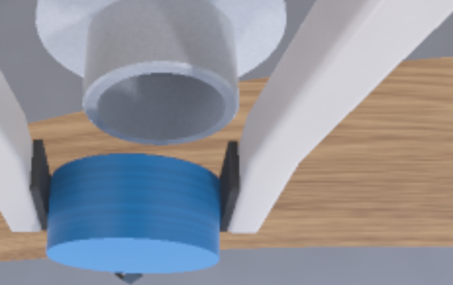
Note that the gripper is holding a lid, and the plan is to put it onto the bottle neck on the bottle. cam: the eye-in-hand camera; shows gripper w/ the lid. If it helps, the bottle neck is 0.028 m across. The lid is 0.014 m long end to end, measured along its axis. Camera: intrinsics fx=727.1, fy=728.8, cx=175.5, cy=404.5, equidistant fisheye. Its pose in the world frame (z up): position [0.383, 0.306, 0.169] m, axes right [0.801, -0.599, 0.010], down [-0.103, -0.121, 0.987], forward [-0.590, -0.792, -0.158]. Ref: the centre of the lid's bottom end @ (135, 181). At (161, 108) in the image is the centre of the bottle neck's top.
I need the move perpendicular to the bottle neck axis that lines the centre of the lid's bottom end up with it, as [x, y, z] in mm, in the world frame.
[8.3, 3.2, 0.0]
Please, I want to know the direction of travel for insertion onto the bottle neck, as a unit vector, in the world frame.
[0.00, 0.00, -1.00]
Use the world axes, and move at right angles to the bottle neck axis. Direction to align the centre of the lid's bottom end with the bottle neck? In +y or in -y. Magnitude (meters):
+y, 0.0032 m
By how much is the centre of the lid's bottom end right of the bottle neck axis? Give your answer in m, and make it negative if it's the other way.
-0.0045
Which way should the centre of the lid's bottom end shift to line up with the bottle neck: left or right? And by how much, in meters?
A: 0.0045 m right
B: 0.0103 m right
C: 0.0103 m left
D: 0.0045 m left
A
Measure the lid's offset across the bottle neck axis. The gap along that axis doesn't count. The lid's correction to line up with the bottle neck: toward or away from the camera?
Toward
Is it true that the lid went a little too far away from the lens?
Yes
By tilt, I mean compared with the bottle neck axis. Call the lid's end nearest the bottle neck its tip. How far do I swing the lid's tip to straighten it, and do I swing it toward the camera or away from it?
9°, away from the camera
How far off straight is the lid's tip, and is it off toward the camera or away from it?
9°, toward the camera
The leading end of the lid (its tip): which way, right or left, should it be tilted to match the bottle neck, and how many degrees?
Left, 2°
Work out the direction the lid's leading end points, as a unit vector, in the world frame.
[0.13, 0.10, -0.99]
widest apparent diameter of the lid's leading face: 169 px
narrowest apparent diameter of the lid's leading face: 51 px
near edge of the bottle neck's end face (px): (162, 65)
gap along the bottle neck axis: 0.0108 m
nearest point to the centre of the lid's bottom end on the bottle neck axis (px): (161, 161)
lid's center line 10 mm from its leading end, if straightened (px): (135, 230)
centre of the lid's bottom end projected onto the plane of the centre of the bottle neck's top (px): (136, 130)
